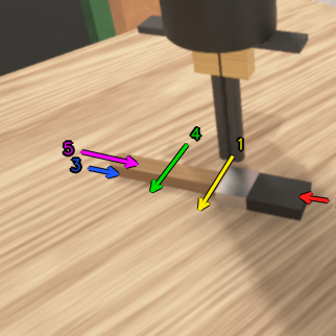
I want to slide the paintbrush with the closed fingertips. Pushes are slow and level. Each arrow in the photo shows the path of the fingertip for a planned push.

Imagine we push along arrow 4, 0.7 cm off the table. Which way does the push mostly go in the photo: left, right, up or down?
down

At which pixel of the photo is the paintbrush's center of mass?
[219, 184]

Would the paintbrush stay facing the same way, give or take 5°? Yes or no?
No
